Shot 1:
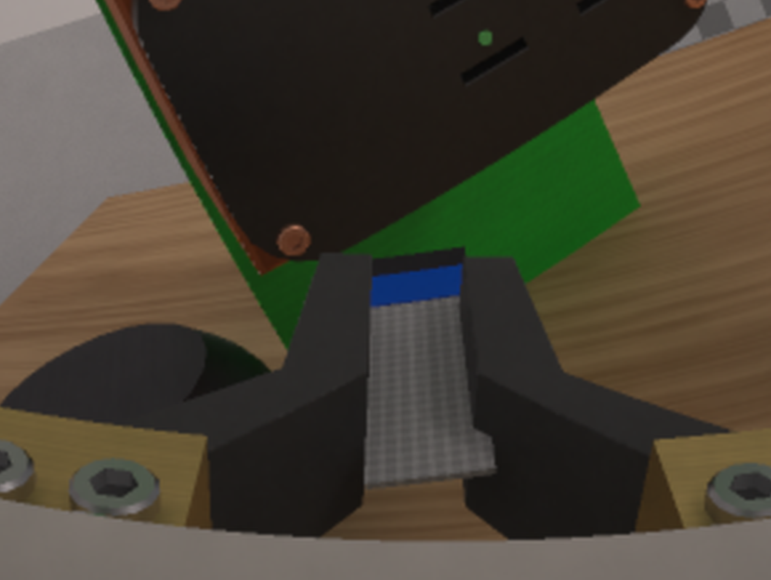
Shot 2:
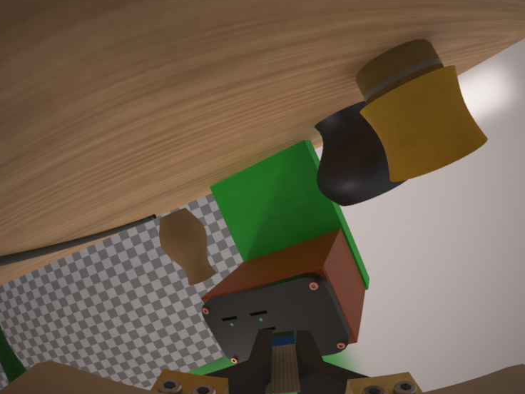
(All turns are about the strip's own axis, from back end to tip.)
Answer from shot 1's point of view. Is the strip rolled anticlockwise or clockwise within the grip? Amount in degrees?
11 deg anticlockwise

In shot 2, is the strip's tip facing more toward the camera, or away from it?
Away

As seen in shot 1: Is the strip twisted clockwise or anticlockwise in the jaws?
Anticlockwise

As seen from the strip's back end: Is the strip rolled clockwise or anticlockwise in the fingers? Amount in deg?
11 deg anticlockwise
